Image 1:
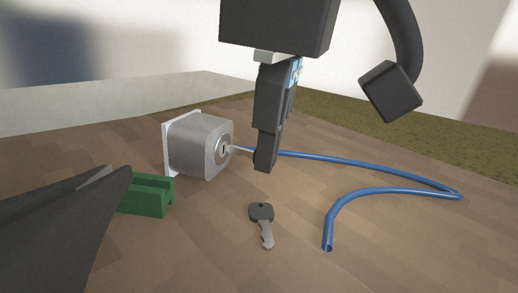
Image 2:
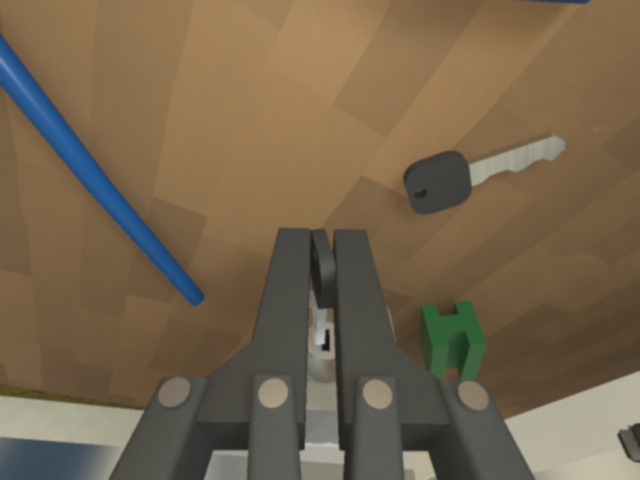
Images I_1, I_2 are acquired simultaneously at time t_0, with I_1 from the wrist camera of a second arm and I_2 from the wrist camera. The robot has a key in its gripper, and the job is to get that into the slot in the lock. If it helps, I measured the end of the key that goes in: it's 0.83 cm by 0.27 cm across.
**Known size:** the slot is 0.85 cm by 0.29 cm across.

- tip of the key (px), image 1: (226,148)
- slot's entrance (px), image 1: (223,149)
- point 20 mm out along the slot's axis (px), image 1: (244,155)
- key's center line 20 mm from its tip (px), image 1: (248,154)
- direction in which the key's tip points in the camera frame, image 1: [-0.94, -0.25, 0.21]
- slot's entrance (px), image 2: (325,339)
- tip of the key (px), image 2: (317,338)
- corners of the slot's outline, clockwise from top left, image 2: (321,328), (329,329), (330,351), (321,351)
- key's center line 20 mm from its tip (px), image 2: (319,301)
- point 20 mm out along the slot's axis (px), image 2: (332,305)
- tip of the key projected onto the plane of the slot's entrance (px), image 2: (317,340)
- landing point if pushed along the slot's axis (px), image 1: (225,147)

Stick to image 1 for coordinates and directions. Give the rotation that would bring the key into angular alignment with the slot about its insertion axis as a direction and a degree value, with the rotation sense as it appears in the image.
clockwise 10 deg

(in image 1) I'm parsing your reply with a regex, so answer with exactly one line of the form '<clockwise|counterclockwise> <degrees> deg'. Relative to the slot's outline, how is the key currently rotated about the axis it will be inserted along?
counterclockwise 10 deg

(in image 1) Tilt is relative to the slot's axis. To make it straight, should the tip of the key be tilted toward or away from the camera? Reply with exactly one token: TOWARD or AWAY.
AWAY

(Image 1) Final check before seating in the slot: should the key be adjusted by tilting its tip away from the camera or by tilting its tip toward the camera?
It should be adjusted by tilting its tip 4° away from the camera.

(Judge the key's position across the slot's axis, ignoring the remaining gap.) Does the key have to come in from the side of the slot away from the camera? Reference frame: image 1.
Yes

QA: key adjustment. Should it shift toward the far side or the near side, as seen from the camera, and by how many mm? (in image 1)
Near side, 2.3 mm

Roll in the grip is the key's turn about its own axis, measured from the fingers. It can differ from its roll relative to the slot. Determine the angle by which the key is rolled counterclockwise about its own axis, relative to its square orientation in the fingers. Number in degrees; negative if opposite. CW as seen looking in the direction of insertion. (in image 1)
10
